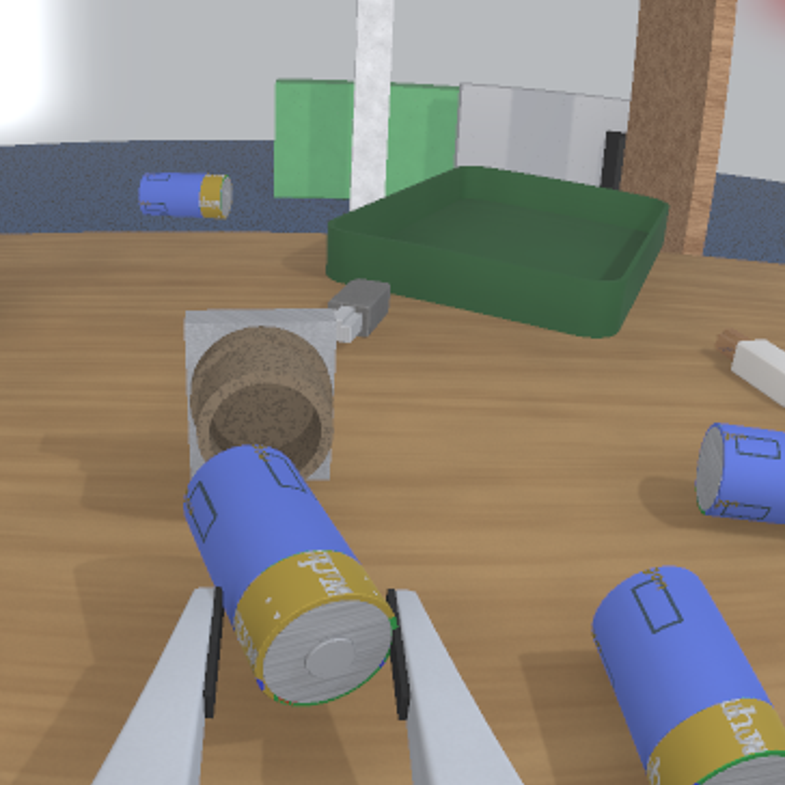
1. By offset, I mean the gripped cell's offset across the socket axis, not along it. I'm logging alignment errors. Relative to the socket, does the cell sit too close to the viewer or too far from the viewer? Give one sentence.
It sits too far from the viewer.
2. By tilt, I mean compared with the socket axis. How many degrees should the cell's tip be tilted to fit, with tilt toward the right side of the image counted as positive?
15°
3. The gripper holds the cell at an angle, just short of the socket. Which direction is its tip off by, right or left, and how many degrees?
Left, 15 degrees
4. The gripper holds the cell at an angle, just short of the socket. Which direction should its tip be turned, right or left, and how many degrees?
Right, 15 degrees
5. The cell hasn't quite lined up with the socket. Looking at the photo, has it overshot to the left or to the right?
It has overshot to the left.
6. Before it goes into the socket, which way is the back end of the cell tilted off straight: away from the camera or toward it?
The back end is tilted 2° away from the camera.
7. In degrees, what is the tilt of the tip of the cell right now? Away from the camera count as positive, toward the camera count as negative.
-2°
